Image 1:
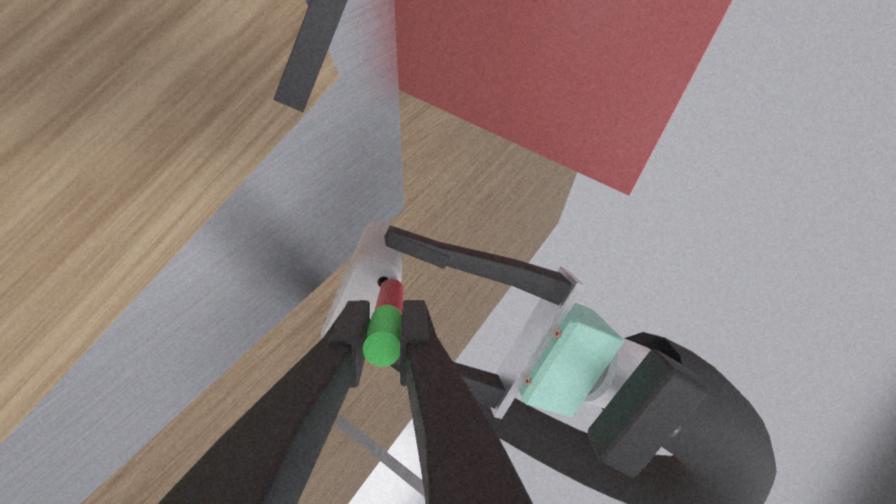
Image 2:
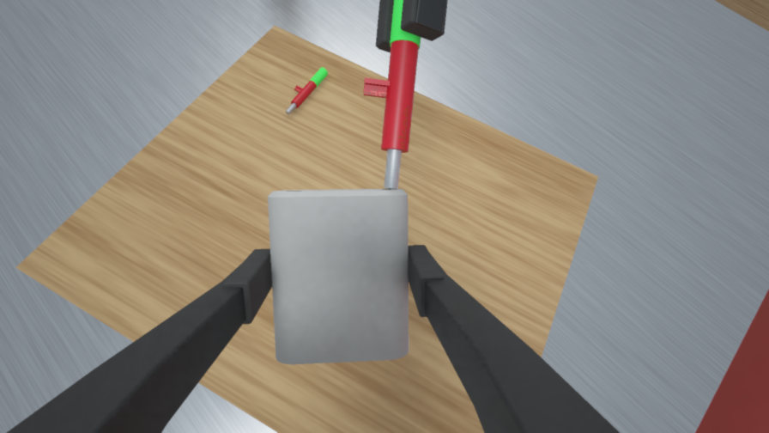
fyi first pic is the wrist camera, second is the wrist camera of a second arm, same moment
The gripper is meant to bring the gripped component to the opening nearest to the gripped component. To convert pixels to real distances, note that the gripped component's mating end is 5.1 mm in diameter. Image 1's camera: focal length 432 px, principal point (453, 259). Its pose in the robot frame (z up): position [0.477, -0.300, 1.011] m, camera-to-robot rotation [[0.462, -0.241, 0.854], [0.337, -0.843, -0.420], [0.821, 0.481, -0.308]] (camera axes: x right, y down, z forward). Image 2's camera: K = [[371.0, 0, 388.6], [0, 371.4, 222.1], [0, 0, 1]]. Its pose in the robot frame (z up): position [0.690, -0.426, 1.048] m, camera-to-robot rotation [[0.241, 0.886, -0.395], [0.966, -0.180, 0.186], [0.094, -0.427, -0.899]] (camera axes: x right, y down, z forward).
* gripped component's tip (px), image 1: (393, 281)
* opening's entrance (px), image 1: (383, 282)
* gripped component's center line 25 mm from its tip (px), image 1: (390, 298)
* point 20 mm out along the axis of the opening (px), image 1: (380, 301)
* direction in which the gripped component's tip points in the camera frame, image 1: [-0.09, -0.21, 0.97]
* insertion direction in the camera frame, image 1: [-0.09, -0.33, 0.94]
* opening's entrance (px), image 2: (384, 189)
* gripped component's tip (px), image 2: (390, 188)
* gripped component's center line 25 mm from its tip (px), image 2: (397, 117)
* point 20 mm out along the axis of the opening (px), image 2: (383, 133)
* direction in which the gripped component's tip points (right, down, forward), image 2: [-0.10, 0.99, 0.05]
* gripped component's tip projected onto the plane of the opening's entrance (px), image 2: (390, 190)
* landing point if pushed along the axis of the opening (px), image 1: (393, 281)
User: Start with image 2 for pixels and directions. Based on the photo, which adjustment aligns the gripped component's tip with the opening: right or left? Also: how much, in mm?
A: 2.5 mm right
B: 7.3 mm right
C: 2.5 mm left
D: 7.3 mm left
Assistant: C
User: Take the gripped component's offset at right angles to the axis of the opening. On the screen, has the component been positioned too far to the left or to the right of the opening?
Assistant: It has been positioned too far to the right.
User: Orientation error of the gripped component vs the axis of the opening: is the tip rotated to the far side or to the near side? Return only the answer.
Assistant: near side
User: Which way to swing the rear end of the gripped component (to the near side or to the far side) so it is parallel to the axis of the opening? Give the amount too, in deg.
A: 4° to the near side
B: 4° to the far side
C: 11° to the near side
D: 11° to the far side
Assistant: A
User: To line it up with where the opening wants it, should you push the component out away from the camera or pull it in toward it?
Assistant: Push out
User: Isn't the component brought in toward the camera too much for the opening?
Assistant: Yes
